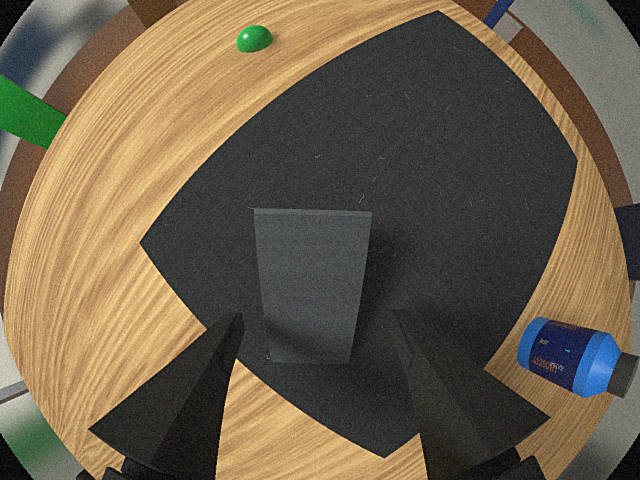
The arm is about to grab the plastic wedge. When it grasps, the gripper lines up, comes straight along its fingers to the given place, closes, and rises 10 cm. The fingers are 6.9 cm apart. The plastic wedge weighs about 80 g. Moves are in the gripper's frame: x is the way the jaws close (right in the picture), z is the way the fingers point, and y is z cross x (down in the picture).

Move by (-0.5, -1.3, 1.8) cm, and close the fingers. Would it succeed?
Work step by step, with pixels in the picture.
Open fingertips: (239, 278) and (373, 276)
Their height above the table: 1.4 cm
Way in: clear.
The fingers overlap it by 1.4 cm from their tips.
Width at the pads: 4.5 cm
Once gripped, the pads press on it head-on.
Weight: about 80 g
Center of mass: (311, 278)
The pads can hold that.
Answer: Yes.

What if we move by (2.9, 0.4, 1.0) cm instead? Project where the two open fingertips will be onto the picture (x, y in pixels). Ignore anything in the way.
(305, 314) and (431, 305)
